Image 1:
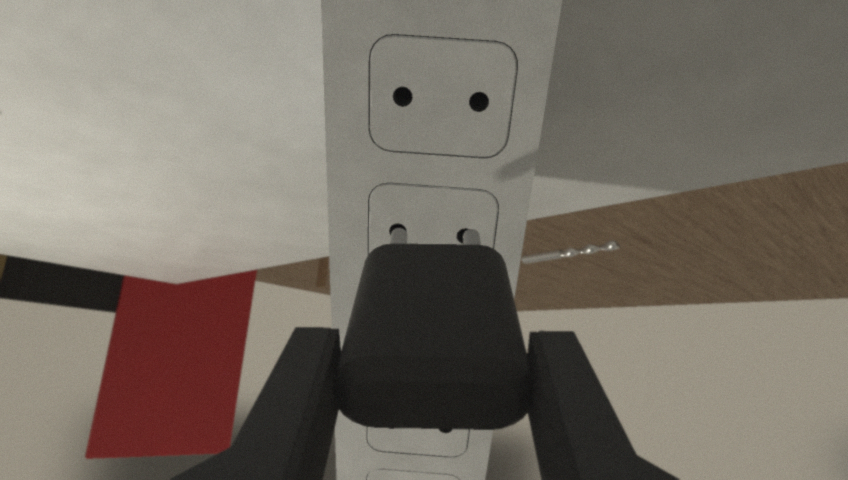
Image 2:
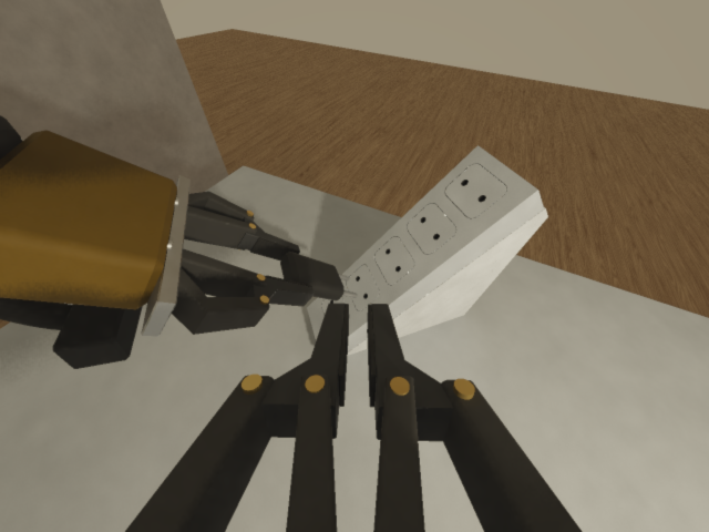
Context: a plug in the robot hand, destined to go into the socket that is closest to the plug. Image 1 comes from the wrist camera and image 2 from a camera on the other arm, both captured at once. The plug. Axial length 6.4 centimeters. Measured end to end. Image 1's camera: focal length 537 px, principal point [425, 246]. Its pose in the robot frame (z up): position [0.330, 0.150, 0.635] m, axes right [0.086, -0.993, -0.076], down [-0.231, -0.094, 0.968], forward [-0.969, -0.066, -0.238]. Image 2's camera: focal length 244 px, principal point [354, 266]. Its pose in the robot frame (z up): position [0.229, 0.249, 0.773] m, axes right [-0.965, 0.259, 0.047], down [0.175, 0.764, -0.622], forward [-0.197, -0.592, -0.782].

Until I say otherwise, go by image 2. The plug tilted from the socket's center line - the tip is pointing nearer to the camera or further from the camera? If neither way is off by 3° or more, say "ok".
ok

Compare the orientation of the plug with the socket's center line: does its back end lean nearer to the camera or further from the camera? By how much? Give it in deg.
2° further

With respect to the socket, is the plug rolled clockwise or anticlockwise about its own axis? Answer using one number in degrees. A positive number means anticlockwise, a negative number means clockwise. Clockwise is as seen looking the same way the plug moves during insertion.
3

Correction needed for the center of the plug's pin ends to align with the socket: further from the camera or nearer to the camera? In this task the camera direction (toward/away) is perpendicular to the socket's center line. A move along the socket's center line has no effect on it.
Nearer

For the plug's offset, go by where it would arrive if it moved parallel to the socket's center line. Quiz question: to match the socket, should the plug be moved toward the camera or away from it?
Toward it
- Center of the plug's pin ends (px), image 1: [435, 235]
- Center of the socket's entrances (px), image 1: [431, 233]
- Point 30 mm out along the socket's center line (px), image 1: [426, 291]
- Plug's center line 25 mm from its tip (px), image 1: [434, 283]
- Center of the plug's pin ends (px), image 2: [351, 287]
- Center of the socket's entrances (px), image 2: [361, 287]
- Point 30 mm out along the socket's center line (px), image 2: [336, 280]
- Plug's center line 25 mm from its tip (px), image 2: [329, 281]
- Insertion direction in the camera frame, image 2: [0.67, 0.24, 0.71]
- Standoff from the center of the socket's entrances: 8.3 mm
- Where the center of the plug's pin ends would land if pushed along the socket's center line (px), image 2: [358, 288]
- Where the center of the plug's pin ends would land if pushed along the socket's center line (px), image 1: [436, 221]

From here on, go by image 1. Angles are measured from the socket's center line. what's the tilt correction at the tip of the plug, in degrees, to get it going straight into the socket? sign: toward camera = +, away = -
+2°

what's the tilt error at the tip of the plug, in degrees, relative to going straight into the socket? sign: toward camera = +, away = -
-2°
